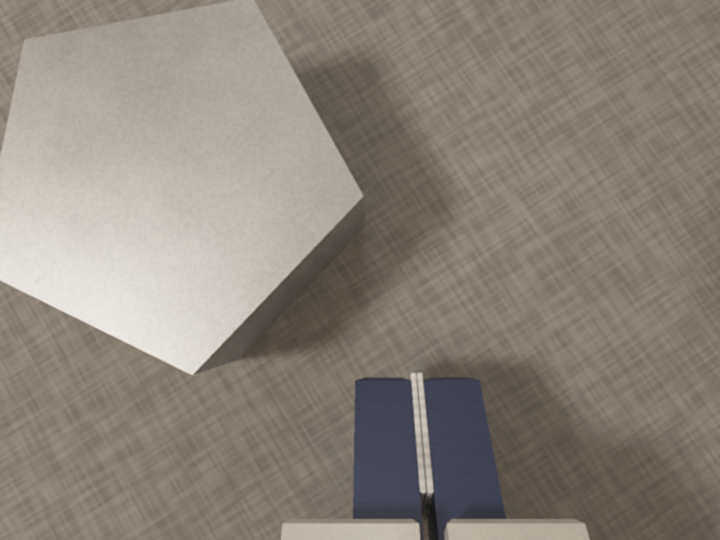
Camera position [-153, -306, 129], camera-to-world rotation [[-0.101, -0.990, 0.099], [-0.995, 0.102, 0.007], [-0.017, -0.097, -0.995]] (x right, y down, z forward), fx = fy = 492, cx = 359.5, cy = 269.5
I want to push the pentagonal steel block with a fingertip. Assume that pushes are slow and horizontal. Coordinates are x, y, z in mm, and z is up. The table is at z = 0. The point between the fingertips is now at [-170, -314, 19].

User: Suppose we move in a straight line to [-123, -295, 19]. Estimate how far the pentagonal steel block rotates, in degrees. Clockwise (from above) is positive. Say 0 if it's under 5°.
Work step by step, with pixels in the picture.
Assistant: The push goes from [414, 390] to [308, 192].
In the picture, it goes mostly up.
The center of mass is at [191, 192].
The push's line passes right of the center of mass.
Pushing up, right of the center of mass, turns it counterclockwise.
Answer: -18

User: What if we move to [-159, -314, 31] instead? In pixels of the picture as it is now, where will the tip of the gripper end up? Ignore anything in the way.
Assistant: [414, 344]

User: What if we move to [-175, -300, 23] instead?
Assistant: [349, 424]

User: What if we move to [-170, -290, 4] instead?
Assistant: [311, 391]

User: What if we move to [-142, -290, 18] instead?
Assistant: [294, 274]
